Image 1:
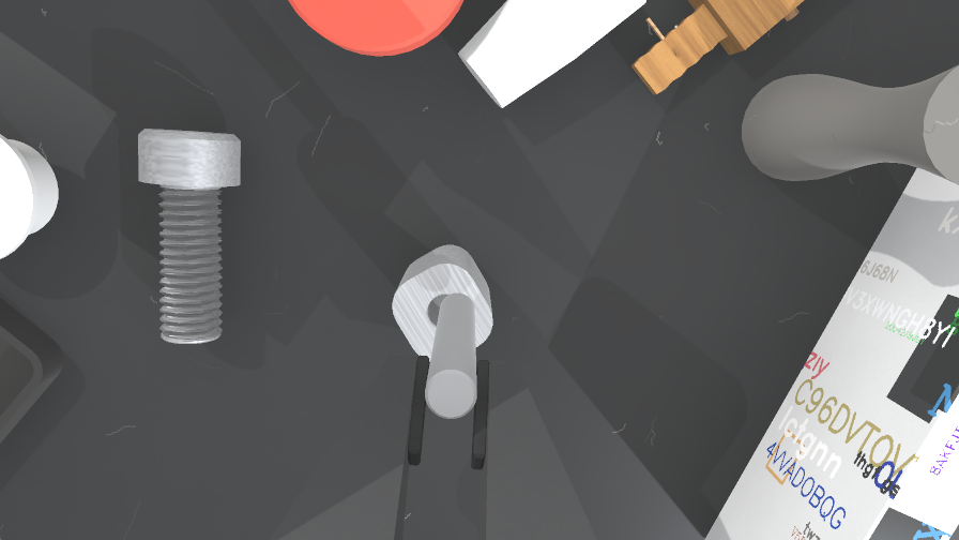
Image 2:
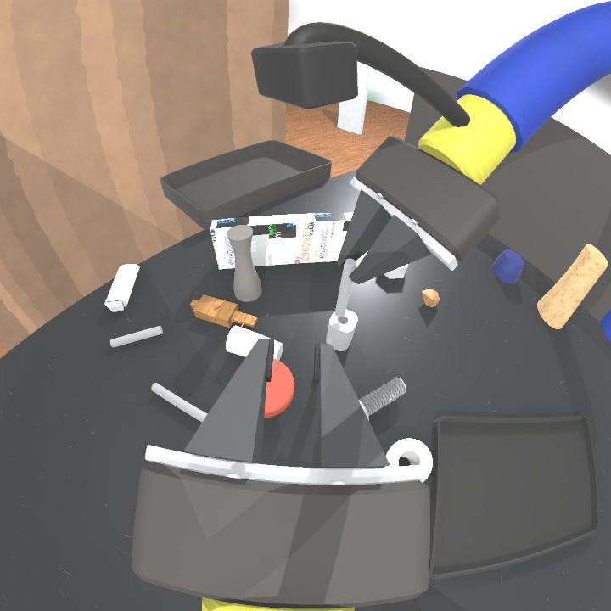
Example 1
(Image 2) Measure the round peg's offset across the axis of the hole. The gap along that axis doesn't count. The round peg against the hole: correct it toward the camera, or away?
toward the camera

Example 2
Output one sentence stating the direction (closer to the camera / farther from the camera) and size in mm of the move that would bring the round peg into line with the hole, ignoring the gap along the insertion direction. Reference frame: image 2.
Move it 0.7 mm closer to the camera.

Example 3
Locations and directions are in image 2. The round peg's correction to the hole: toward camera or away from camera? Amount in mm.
Toward camera, 0.7 mm.

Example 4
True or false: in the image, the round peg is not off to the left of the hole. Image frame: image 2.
False
